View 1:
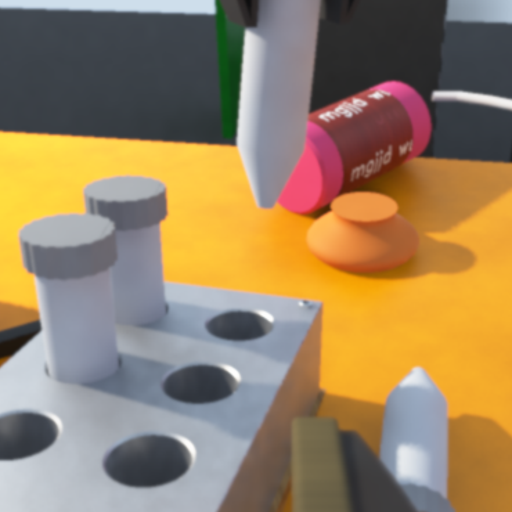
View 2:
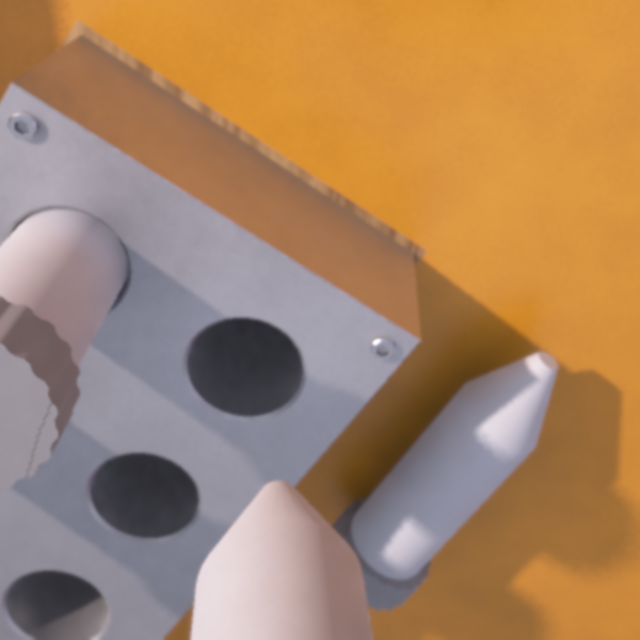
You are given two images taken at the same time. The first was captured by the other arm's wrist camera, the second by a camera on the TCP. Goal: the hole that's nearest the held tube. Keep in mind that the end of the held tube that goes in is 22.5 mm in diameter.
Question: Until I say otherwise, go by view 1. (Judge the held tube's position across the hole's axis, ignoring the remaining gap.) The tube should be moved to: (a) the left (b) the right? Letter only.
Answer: a
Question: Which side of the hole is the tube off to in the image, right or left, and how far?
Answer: Right, 9.2 mm
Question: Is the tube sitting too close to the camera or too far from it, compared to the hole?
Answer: Too far
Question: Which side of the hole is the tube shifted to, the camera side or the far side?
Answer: The far side, 7.6 mm.
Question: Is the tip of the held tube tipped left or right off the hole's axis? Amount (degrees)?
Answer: 5 degrees left
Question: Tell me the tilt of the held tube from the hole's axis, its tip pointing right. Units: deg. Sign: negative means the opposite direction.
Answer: -5
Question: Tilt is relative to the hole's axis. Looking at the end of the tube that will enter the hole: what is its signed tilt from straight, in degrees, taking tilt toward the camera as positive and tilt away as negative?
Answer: 7°
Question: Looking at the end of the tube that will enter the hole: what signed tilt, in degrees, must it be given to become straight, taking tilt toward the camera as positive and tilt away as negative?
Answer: -7°
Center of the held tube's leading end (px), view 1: (265, 206)
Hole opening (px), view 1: (239, 324)
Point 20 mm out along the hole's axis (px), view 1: (238, 272)
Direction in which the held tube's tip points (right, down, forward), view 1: [-0.09, 0.93, 0.37]
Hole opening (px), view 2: (244, 370)
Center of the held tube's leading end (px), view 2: (278, 495)
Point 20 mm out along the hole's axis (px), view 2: (229, 432)
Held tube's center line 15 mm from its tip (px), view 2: (279, 562)
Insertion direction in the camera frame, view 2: [0.00, -0.39, 0.92]
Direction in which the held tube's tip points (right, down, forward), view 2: [-0.12, -0.31, 0.94]
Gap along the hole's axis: 41.2 mm
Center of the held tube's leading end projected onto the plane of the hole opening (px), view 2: (299, 352)
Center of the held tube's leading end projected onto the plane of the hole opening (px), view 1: (265, 314)
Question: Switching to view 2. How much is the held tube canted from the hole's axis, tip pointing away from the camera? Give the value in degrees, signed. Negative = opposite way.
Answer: 6
